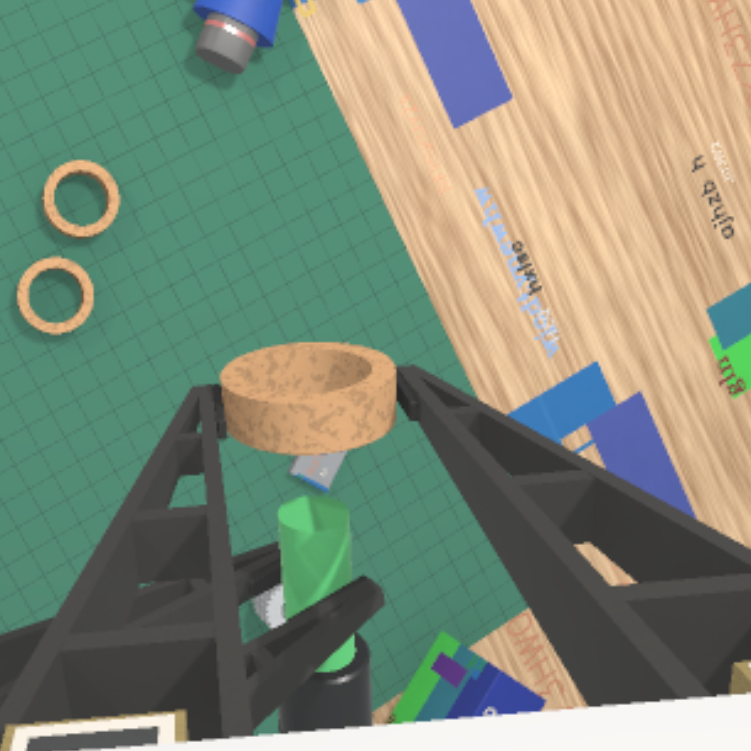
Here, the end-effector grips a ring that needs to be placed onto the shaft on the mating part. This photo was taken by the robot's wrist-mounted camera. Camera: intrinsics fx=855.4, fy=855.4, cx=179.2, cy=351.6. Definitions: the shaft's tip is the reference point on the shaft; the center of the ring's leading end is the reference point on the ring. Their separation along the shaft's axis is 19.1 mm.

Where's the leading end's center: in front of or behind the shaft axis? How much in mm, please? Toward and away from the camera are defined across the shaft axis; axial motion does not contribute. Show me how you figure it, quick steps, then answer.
Leading end at (309, 417), shaft at (313, 512)
Gap along the axis ≈ 19.1 mm
Pushed straight on, it lands at (314, 500)
Its miss has a component of 12.7 px away from the viewer
Scale that way ≈ 2.37 px/mm
Offset = 12.7 / 2.37 = 5.4 mm
So: behind, 5.4 mm
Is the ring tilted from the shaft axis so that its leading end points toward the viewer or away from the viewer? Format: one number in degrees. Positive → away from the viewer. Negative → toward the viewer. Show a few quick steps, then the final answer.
If it were straight, the ring would be seen about 66° from end-on
It's seen about 66° from end-on
Its back end leans 66 - 66 = 0°
So: 0
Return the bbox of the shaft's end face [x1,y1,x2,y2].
[277, 495, 349, 531]
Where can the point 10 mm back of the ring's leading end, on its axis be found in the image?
(306, 372)
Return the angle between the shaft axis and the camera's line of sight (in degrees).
60°
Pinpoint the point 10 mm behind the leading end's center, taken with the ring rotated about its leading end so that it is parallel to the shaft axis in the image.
(306, 372)
